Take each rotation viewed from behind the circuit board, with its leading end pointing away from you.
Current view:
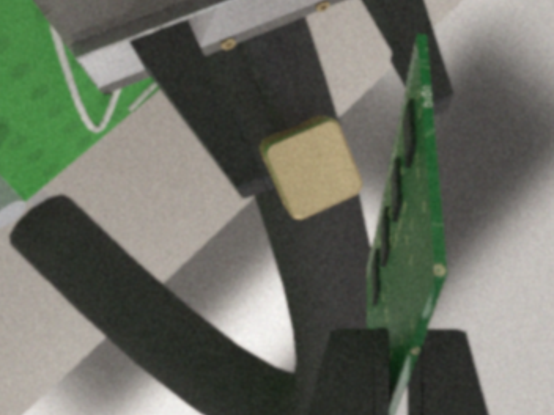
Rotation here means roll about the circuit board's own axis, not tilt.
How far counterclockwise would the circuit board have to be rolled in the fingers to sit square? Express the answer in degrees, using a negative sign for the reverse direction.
9
